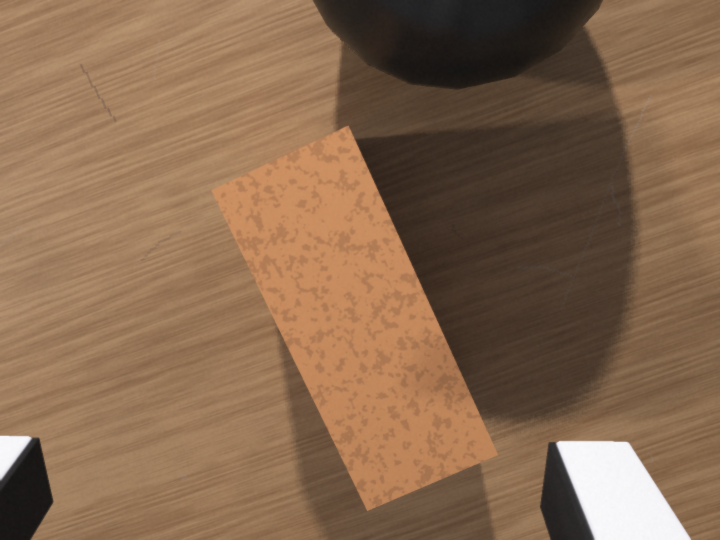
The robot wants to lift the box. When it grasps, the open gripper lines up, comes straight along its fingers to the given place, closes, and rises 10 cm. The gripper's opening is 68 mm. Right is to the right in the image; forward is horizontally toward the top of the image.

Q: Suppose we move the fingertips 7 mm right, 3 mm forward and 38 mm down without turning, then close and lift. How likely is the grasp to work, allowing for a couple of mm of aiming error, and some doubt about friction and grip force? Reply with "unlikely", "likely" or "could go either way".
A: unlikely
